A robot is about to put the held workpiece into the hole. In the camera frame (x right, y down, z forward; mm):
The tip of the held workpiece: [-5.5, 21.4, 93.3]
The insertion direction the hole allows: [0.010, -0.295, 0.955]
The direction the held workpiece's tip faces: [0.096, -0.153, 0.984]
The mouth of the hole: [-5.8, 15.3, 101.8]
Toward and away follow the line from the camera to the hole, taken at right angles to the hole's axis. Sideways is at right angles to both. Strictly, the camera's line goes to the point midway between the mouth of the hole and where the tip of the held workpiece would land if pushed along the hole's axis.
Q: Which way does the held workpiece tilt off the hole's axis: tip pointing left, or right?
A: right
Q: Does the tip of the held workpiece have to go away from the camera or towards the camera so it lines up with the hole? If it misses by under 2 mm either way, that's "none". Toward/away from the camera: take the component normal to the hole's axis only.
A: towards
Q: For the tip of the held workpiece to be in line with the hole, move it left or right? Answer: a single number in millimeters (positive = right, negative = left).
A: -0.9
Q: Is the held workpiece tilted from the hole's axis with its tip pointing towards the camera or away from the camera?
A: away
